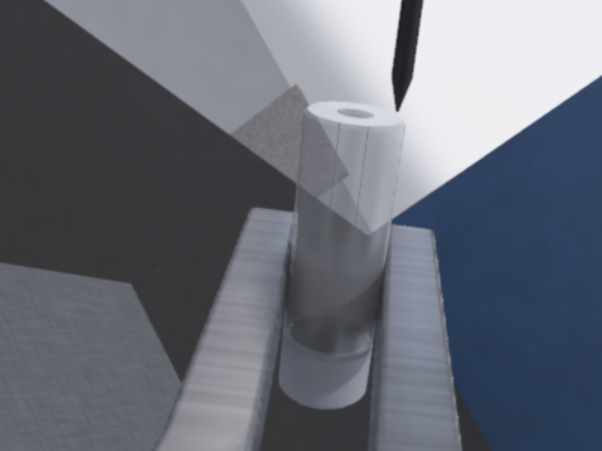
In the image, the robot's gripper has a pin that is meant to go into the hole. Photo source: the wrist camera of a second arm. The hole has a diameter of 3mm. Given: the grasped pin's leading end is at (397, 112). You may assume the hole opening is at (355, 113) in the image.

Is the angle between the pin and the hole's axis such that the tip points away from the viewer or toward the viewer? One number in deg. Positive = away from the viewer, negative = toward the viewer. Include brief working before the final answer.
If it were straight, the pin would be seen about 78° from end-on
It's seen about 90° from end-on
Its rear end leans 90 - 78 = 12° away from the viewer, so its tip points toward the viewer
=> -12

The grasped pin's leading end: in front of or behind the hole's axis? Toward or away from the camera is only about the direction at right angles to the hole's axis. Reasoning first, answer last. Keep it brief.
Tip at (397, 112), hole at (355, 113)
Gap along the axis ≈ 1.0 mm
Pushed straight in, it lands at (395, 121)
Its miss has a component of 2.9 px toward the viewer
Scale that way ≈ 2.26 px/mm
Offset = 2.9 / 2.26 = 1.3 mm
=> in front

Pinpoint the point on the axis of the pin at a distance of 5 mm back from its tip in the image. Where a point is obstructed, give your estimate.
(404, 59)

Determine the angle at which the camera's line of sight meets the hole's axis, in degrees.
77°

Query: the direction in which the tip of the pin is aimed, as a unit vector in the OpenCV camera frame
[-0.13, 0.96, 0.24]

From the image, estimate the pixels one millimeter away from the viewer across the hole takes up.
2.2

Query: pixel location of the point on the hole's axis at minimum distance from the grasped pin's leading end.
(356, 103)

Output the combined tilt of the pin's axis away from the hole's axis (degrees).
12°
